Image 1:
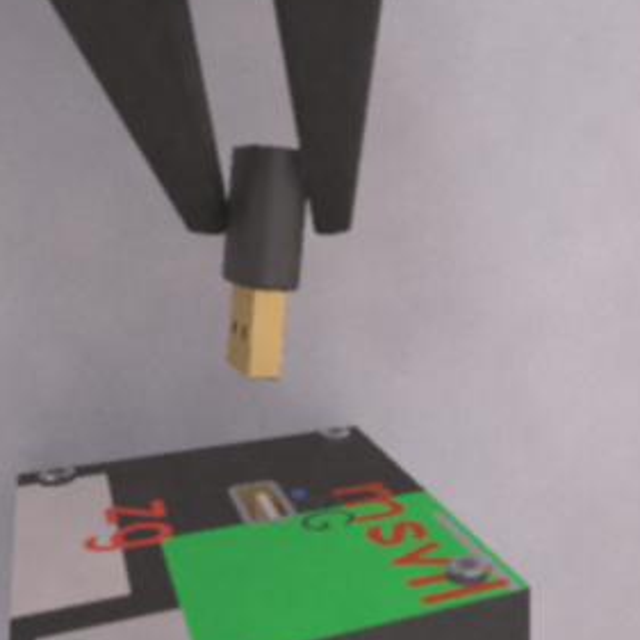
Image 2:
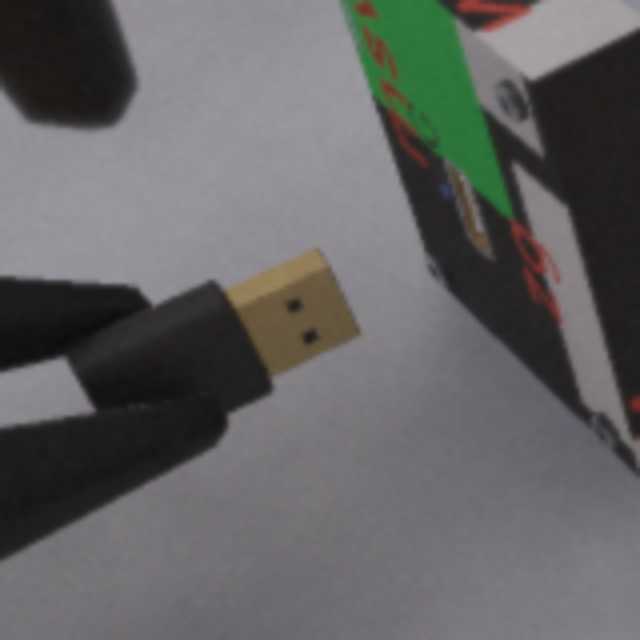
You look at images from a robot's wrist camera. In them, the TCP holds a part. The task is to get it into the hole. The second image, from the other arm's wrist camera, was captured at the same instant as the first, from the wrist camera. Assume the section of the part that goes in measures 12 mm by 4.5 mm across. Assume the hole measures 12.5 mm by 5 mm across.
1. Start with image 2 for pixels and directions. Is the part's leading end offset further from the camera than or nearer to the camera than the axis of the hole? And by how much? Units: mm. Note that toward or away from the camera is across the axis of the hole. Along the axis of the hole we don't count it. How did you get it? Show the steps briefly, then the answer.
Image 2: tip at (340, 291), hole at (469, 210)
Image 1: tip at (252, 370), hole at (261, 501)
Let g be the gap along the axis, d the offset away from image 2's camera, and s the offset downward in image 2
s ≈ 1.6 mm
In image 2 it looks 18.2 mm out along the axis: 0.97 g + 0.26 d = 18.2
In image 1 it looks -0.4 mm across the axis (right is positive): 0.63 d - 0.78 s = -0.4
Solving: g = 18.4 mm, d = 1.3 mm
=> 1.3 mm further

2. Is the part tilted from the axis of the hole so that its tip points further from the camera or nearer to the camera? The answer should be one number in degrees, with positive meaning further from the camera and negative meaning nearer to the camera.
-8

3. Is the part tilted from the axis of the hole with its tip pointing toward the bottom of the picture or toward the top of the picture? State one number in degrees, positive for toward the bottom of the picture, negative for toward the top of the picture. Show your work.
Tip at (340, 291)
30 mm back along its center line: (99, 404)
If it were straight, that would be at (106, 413)
The difference has a component of 11.1 px toward the top of the picture
At about 8.64 px/mm, that's 11.1 / 8.64 = 1.3 mm
Its rear end leans asin(1.3 / 30) = 2° that way, so its tip points toward the bottom of the picture
=> 2

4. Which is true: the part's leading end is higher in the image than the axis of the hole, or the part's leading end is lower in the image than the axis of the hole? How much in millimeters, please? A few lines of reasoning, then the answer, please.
Tip at (340, 291), hole at (469, 210)
Gap along the axis ≈ 18.5 mm
Pushed straight in, it lands at (473, 221)
Its miss has a component of 12.4 px toward the bottom of the picture
Scale that way ≈ 7.98 px/mm
Offset = 12.4 / 7.98 = 1.6 mm
=> 1.6 mm lower

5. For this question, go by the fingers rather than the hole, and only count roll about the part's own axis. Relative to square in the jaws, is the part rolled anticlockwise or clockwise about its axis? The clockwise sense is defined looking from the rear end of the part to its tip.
anticlockwise

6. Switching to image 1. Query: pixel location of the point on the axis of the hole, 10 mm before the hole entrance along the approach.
(258, 433)

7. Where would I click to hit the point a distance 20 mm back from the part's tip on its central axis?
(264, 226)

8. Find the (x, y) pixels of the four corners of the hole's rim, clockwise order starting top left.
(234, 489), (268, 483), (289, 515), (252, 522)

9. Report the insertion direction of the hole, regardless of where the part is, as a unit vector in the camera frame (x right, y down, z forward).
[0.00, 0.98, 0.18]

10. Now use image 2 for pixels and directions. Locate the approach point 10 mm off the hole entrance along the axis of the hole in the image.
(398, 246)

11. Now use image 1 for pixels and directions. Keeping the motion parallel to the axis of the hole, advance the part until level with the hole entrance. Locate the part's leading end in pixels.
(258, 496)

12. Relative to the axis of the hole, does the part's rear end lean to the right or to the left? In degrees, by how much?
7° right
